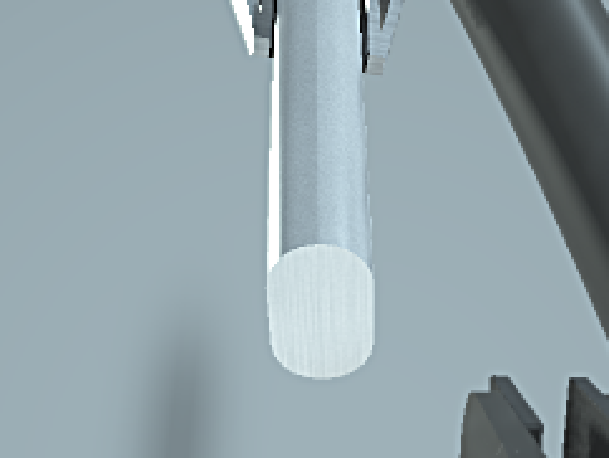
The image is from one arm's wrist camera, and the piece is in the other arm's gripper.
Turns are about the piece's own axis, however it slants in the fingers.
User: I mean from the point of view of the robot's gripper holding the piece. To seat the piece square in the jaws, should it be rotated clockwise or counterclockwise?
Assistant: Counterclockwise
